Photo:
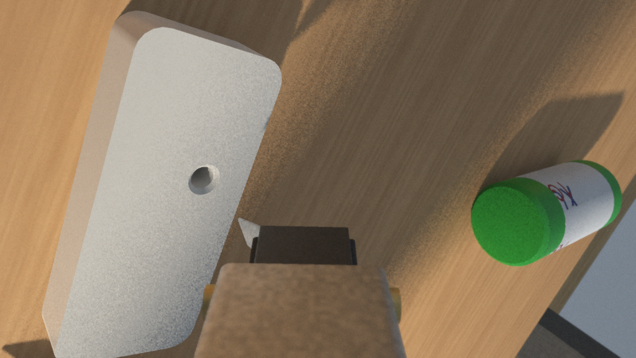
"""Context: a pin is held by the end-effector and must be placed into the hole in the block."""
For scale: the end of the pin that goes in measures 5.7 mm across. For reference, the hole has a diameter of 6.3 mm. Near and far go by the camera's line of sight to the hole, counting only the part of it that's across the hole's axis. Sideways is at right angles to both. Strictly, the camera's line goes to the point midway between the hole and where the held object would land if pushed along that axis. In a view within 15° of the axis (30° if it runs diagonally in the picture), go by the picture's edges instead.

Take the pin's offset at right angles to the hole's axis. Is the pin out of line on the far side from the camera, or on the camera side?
On the far side from the camera, 4.6 mm.

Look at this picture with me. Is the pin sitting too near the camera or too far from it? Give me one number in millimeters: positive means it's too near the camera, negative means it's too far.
-4.6 mm

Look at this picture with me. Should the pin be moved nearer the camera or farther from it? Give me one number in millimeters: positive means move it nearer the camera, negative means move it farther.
+4.6 mm
